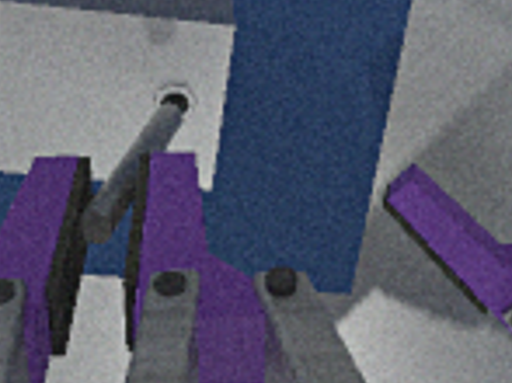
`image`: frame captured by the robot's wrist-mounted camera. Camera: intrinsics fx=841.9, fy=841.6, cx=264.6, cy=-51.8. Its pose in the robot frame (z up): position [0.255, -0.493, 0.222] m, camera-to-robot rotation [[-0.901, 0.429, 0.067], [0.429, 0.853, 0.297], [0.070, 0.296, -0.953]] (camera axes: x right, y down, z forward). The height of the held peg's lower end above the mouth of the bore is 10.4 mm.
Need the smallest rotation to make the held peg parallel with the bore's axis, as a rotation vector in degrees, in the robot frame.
[-8, -14, 0]
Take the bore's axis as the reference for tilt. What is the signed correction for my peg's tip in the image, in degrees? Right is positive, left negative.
-16°
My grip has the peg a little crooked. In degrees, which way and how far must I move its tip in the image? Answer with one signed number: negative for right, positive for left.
16°
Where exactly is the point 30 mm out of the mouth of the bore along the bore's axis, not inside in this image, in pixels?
(169, 181)
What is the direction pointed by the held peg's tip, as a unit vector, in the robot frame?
[-0.24, 0.13, -0.96]
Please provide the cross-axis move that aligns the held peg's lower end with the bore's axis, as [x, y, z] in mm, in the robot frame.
[0.7, 2.9, 0.0]
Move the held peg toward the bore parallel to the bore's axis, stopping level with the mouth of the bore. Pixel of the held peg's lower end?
(171, 93)
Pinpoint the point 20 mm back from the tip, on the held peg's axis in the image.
(136, 166)
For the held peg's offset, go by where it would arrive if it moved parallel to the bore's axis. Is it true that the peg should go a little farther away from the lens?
Yes
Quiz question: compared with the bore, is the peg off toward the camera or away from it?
Toward it
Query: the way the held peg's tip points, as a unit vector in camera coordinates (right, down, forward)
[0.21, -0.28, 0.94]
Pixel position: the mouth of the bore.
(174, 105)
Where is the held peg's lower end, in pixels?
(169, 116)
